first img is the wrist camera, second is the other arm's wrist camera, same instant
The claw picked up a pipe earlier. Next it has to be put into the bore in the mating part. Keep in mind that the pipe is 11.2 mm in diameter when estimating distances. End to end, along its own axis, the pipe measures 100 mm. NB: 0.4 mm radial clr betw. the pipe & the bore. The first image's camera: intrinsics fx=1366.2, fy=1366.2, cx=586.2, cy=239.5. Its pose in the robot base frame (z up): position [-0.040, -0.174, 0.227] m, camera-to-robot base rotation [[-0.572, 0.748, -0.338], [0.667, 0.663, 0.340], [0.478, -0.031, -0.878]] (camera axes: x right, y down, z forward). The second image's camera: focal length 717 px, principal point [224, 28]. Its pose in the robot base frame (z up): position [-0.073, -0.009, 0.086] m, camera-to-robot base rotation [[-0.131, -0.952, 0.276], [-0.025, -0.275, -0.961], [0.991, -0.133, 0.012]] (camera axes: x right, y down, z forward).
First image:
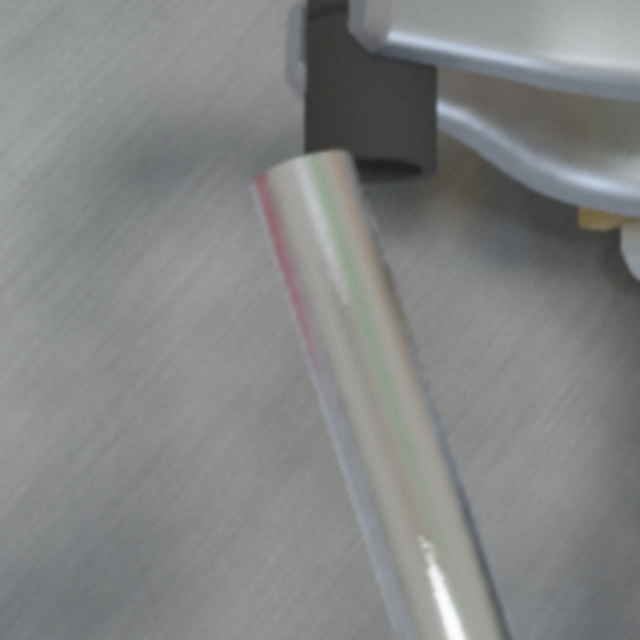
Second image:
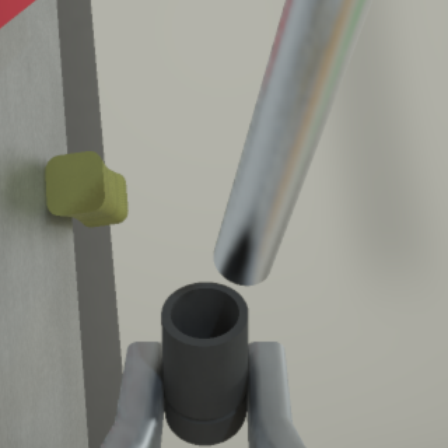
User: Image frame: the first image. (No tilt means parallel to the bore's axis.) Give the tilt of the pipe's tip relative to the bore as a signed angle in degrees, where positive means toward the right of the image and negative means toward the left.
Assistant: -18°
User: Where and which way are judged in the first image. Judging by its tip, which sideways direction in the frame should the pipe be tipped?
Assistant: Right
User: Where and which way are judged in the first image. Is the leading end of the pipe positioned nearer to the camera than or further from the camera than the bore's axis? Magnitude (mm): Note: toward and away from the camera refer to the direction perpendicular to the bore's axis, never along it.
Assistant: 10.3 mm nearer
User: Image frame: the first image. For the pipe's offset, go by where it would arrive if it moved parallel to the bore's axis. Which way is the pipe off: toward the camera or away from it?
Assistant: Toward the camera, 10.3 mm.
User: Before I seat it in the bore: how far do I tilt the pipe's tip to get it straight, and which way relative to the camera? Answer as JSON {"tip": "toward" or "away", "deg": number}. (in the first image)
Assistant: {"tip": "toward", "deg": 4}
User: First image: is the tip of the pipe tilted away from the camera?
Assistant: yes
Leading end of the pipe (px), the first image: [302, 172]
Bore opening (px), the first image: [370, 170]
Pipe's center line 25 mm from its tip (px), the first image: [376, 394]
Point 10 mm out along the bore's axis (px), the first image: [369, 256]
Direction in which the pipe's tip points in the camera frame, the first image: [-0.34, -0.93, 0.16]
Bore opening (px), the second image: [204, 312]
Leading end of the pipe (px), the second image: [242, 259]
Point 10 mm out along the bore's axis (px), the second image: [204, 265]
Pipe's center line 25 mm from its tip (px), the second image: [271, 170]
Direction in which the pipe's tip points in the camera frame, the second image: [-0.18, 0.78, 0.60]
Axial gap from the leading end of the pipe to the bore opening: 2.7 mm
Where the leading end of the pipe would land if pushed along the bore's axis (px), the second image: [242, 270]
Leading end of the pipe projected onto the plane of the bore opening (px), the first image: [303, 147]
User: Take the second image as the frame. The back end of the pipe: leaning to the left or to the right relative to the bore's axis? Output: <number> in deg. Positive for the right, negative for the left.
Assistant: 10
